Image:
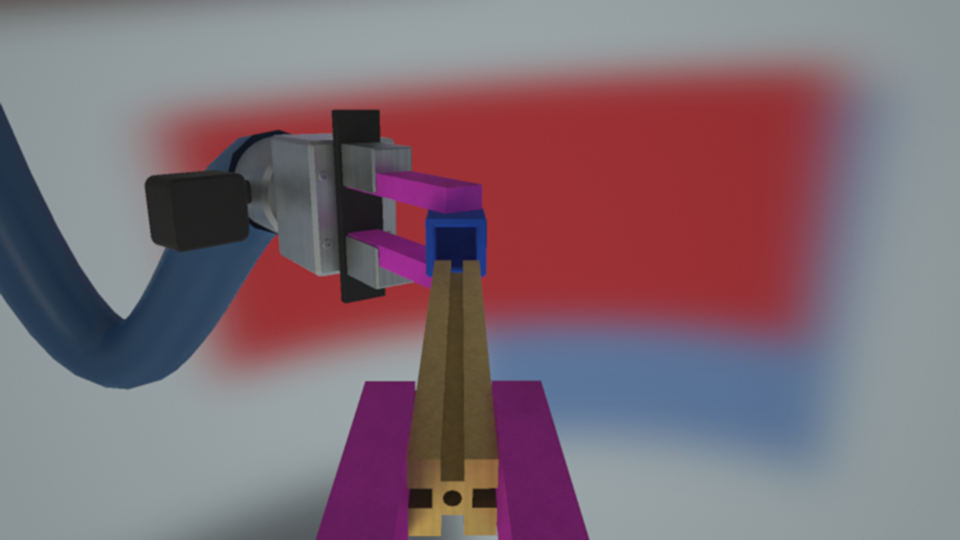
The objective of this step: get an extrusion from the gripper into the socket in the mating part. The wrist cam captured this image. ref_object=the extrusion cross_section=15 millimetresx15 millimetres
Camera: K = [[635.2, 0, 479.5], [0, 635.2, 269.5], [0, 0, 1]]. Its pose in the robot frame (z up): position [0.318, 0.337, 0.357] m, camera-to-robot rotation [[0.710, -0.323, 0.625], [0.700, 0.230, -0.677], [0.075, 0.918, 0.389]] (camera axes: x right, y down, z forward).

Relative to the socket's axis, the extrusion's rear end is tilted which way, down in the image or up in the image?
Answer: Down
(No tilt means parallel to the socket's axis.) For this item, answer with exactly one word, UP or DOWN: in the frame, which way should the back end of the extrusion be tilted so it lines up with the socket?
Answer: UP
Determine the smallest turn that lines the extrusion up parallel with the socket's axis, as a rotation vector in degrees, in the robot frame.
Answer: [-1, -1, -1]
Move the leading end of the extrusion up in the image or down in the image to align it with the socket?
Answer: Up
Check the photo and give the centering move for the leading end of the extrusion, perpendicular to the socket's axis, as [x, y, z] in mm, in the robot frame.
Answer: [0.7, -0.3, -5.6]
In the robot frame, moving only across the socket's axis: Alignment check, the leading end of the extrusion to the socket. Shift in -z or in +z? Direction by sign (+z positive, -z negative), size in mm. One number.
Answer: -5.6
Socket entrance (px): (456, 247)
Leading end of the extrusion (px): (456, 281)
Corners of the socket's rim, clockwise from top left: (434, 227), (477, 227), (477, 268), (435, 268)
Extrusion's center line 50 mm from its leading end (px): (455, 341)
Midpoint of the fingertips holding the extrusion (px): (453, 419)
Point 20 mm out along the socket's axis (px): (456, 261)
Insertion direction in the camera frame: [-0.04, -0.26, 0.96]
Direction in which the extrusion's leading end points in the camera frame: [-0.03, -0.30, 0.95]
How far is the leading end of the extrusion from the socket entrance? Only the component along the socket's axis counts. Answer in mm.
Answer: Can't tell exactly from nearly end-on: probably 11 to 36 mm. A side view would help.
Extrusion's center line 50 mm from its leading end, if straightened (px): (457, 335)
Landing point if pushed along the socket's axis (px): (456, 262)
